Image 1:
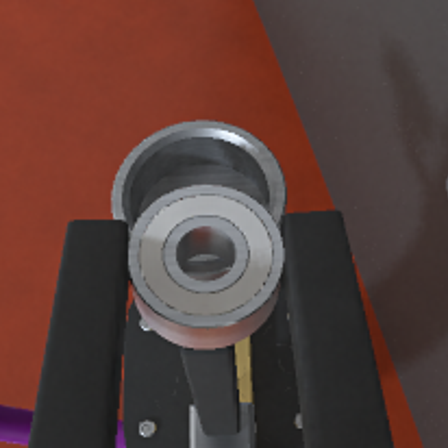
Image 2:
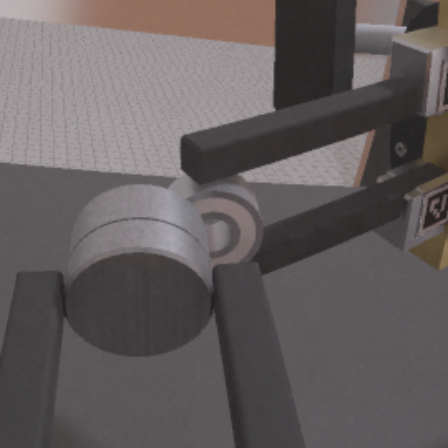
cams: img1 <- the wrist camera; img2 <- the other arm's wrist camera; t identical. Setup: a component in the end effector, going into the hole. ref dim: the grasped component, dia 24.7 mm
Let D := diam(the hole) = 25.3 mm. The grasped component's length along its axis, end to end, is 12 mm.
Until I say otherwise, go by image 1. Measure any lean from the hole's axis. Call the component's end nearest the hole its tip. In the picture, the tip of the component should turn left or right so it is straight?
right

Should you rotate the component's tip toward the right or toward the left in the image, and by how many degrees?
Toward the right, 3°

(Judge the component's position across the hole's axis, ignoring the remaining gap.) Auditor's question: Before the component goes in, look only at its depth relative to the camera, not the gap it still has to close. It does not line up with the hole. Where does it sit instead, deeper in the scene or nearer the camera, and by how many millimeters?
Nearer the camera, 17 mm
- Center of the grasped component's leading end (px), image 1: (205, 279)
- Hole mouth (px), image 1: (198, 193)
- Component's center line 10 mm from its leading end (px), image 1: (205, 258)
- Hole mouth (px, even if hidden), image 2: (139, 239)
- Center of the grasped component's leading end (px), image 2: (212, 235)
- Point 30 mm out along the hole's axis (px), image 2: (140, 173)
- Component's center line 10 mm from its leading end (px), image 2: (209, 214)
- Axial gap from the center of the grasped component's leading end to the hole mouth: 2 mm
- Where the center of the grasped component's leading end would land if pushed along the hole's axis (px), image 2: (212, 240)
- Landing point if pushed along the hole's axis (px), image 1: (206, 283)

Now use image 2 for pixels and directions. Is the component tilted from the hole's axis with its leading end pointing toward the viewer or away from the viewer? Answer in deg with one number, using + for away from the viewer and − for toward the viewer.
-3

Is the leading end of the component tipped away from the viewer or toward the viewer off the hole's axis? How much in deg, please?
3 degrees toward
